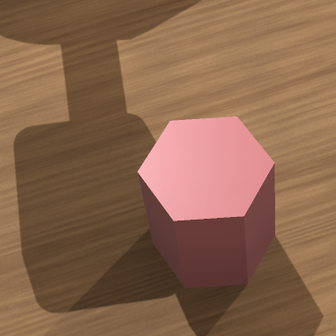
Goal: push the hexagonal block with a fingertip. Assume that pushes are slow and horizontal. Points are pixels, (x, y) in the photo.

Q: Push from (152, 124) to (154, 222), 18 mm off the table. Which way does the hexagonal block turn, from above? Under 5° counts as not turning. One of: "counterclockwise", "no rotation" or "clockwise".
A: counterclockwise
